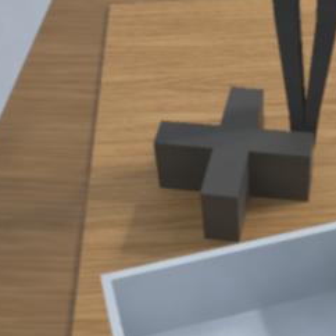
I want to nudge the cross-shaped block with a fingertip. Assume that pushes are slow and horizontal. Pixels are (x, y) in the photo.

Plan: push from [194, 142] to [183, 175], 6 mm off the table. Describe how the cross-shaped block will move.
It slides, and turns counterclockwise by about 20° (seen from above).
